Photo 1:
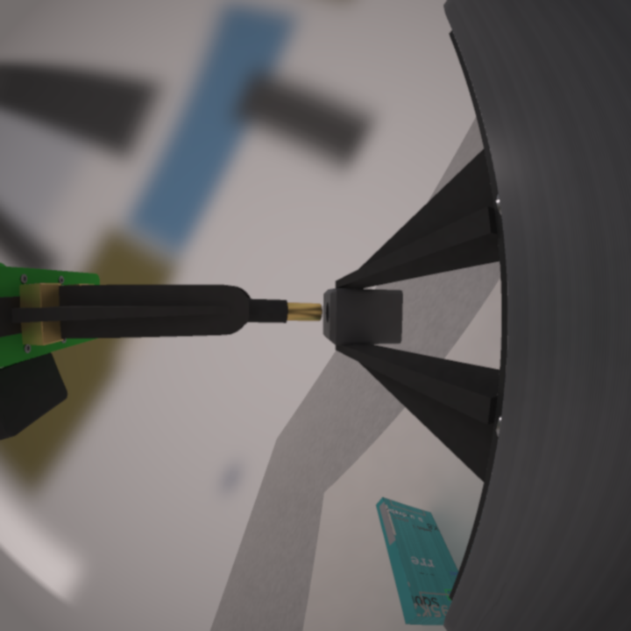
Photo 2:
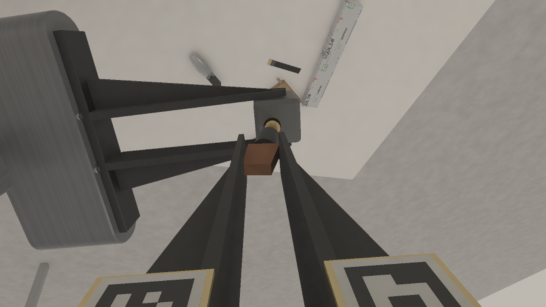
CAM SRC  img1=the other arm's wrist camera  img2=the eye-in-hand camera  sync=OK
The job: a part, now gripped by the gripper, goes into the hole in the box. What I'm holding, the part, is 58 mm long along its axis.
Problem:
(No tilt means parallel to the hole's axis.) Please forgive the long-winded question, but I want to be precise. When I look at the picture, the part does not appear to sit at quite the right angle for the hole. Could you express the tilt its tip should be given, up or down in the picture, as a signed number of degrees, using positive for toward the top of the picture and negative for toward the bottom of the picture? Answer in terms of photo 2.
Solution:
-2°
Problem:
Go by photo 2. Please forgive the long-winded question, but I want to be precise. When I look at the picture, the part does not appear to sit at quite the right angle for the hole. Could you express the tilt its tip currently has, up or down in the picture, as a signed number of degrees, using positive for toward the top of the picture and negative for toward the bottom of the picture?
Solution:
+2°
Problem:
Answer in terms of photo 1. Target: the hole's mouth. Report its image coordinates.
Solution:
(327, 312)
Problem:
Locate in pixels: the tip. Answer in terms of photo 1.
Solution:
(319, 312)
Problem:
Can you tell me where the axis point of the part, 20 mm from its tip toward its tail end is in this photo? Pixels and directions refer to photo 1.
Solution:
(279, 311)
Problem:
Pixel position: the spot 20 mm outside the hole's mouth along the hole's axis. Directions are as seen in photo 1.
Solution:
(286, 312)
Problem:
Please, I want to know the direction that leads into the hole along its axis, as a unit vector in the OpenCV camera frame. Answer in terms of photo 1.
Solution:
[0.99, 0.01, 0.12]
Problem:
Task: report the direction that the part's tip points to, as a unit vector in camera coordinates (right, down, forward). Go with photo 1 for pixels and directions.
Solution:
[0.96, 0.02, 0.28]
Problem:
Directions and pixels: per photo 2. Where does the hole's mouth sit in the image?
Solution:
(272, 126)
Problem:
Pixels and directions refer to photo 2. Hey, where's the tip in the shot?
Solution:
(272, 127)
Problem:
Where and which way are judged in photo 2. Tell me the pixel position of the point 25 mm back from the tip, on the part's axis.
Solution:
(267, 142)
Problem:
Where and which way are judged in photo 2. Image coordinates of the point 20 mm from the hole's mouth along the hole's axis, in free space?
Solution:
(274, 135)
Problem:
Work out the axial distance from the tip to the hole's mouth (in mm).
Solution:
4
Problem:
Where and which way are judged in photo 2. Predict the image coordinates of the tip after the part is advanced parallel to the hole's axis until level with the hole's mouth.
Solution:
(272, 126)
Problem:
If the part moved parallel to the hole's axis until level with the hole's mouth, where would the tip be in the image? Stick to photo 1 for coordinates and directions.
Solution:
(327, 312)
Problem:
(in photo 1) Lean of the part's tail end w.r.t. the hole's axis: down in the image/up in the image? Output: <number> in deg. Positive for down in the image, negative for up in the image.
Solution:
-1
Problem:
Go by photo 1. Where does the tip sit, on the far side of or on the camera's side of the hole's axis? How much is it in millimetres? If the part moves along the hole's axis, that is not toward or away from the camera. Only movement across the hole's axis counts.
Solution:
0 mm
